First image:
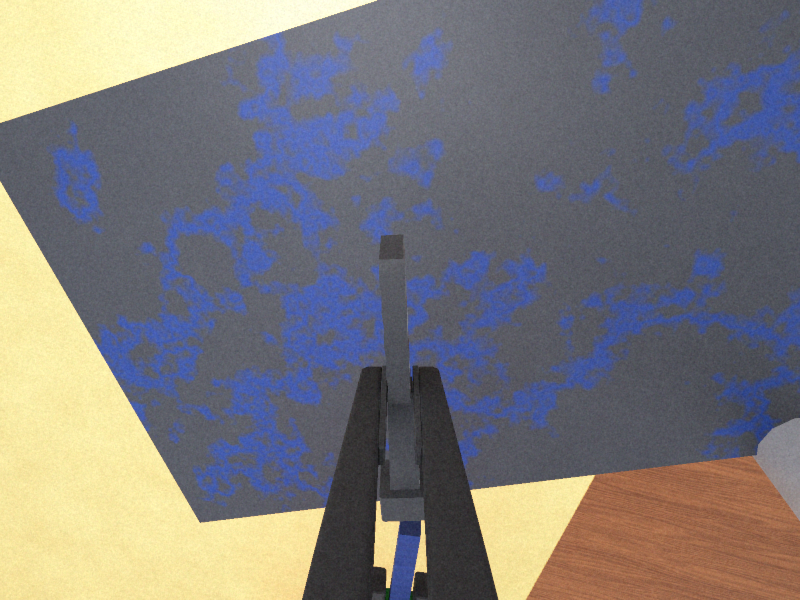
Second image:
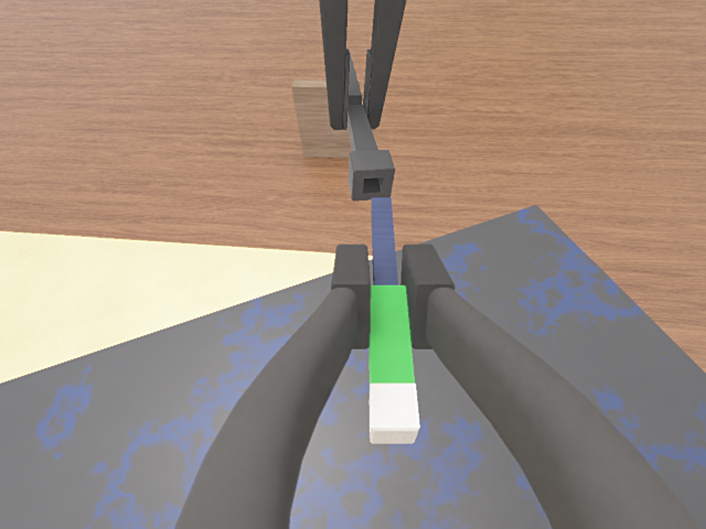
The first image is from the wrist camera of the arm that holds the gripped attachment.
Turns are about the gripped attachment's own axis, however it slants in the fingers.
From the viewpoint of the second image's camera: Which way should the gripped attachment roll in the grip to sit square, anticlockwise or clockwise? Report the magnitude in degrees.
0°

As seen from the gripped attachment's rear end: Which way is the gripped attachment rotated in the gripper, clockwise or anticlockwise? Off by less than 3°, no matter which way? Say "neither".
neither

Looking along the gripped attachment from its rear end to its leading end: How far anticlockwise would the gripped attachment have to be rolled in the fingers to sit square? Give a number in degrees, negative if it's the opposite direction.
0
